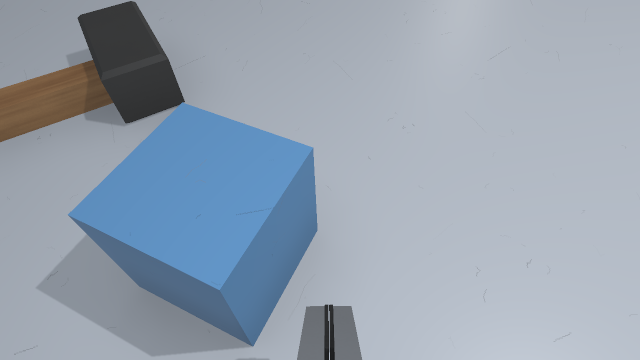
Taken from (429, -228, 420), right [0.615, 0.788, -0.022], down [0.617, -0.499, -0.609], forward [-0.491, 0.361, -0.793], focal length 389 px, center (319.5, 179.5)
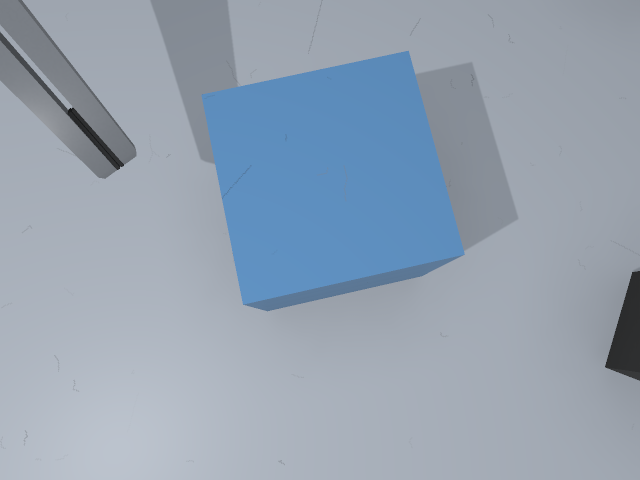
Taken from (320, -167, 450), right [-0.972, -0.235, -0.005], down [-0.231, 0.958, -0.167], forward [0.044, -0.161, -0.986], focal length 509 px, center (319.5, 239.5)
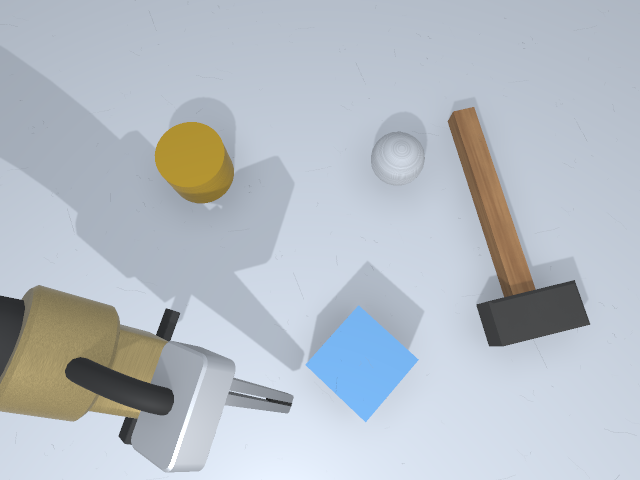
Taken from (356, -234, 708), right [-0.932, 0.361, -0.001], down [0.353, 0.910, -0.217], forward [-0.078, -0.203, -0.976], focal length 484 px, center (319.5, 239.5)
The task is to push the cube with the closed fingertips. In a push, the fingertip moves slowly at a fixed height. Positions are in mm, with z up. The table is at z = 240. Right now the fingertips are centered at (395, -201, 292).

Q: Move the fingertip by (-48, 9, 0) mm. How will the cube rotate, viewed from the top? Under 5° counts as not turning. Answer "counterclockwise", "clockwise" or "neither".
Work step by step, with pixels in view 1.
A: The push goes from (328, 314) to (270, 204).
In view 1, it goes mostly up.
The center of mass is at (217, 224). Projected to the push's height, it's at (206, 198).
The push's line passes right of the center of mass.
Pushing up, right of the center of mass, turns it counterclockwise.
Answer: counterclockwise

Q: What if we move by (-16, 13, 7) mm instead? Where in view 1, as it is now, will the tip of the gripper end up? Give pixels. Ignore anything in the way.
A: (330, 247)

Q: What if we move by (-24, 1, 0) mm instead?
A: (289, 258)

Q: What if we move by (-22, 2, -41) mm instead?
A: (302, 304)

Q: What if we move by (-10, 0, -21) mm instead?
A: (313, 313)

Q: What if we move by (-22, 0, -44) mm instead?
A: (298, 309)

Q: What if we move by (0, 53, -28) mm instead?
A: (424, 260)

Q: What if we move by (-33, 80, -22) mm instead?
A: (414, 172)
